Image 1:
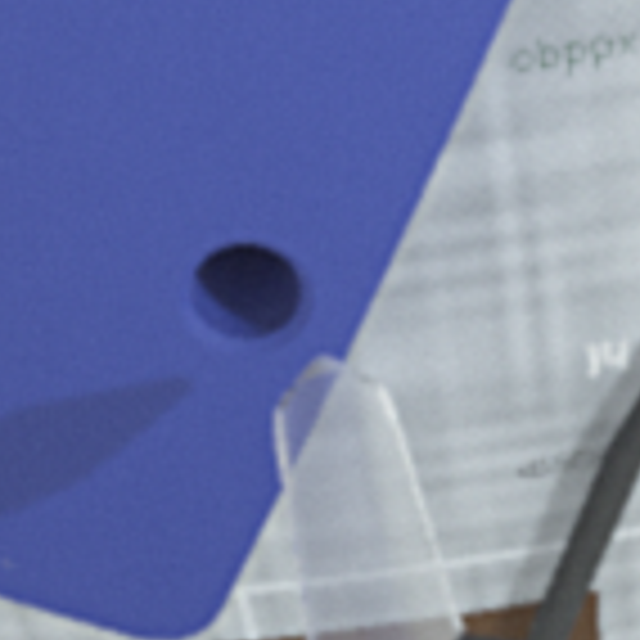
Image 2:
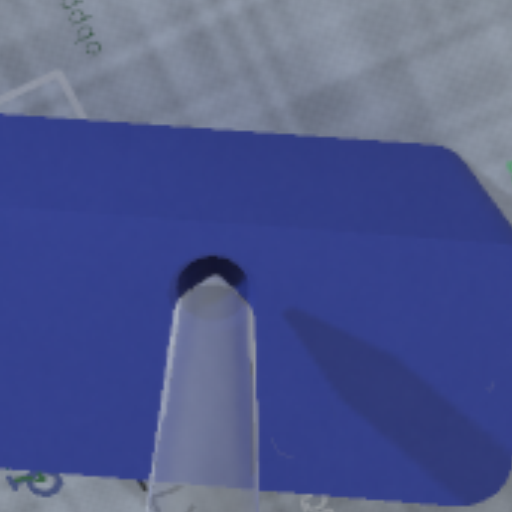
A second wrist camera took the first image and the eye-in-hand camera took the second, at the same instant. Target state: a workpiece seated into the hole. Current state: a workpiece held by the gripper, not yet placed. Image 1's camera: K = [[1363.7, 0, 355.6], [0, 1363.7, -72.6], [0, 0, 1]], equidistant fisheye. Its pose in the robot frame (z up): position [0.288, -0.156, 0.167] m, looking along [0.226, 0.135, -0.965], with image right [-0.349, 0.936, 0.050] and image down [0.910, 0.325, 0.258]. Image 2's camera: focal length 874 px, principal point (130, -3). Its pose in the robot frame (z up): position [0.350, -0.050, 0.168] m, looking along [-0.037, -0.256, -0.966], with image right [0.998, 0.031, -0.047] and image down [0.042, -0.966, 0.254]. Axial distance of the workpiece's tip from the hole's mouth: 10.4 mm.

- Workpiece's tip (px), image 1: (322, 368)
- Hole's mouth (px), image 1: (245, 298)
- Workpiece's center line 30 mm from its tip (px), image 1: (363, 544)
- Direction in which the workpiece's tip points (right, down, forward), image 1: [-0.13, -0.20, 0.97]
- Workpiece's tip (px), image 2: (215, 284)
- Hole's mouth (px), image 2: (213, 293)
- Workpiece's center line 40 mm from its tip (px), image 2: (205, 473)
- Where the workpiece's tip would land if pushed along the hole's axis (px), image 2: (212, 248)
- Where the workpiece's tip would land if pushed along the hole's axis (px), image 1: (320, 316)
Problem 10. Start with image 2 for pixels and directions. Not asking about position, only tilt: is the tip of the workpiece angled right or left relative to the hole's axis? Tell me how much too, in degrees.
Right, 4°
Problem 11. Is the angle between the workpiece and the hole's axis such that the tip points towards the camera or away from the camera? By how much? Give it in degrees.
Away, 4°
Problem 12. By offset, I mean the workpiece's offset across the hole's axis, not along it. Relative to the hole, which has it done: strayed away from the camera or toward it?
toward
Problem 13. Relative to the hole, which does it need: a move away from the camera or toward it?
away
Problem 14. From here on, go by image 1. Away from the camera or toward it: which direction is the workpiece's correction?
Toward the camera.
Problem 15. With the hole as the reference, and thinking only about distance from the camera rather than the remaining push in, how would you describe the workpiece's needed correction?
Closer to the camera
